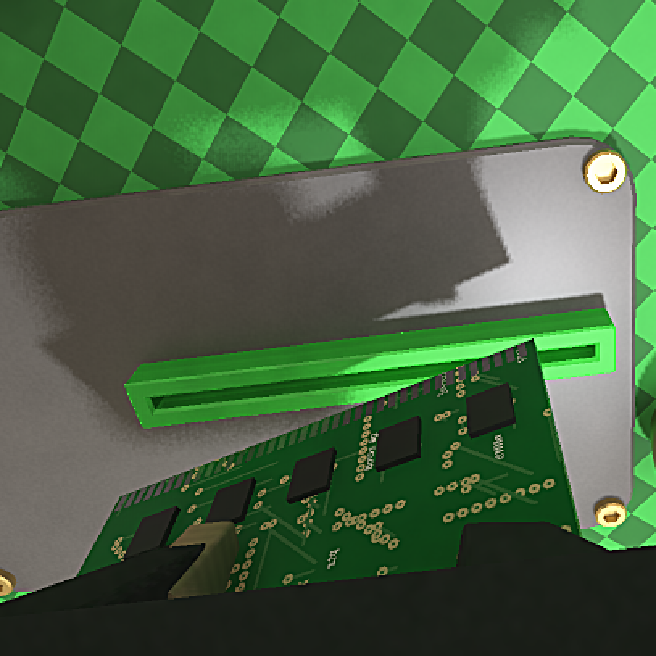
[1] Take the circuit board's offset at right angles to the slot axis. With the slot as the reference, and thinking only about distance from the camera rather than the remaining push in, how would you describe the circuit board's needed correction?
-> Closer to the camera

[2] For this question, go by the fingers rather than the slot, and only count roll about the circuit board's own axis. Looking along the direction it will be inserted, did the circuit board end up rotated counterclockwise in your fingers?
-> Yes

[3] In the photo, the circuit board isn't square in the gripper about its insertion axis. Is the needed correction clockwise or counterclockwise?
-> Clockwise

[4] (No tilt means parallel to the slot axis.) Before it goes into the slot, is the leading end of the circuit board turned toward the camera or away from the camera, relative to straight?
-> toward

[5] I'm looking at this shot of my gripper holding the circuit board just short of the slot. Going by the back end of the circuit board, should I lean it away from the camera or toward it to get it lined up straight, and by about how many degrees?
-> Toward the camera, 4°

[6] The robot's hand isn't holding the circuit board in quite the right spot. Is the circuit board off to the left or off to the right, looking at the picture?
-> It's off to the left.

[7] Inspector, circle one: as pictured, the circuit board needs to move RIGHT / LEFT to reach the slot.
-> Right

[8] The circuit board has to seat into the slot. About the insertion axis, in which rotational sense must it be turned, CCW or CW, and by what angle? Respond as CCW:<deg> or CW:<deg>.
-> CW:17
